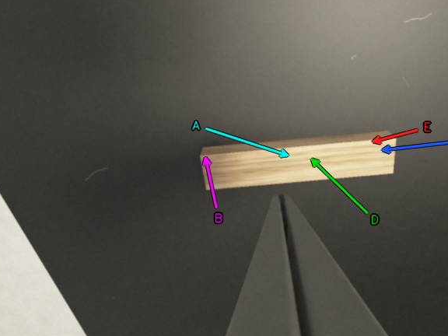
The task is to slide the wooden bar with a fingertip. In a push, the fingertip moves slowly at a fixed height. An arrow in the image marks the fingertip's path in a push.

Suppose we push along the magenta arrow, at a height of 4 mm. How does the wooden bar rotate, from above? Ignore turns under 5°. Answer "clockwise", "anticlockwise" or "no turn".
clockwise
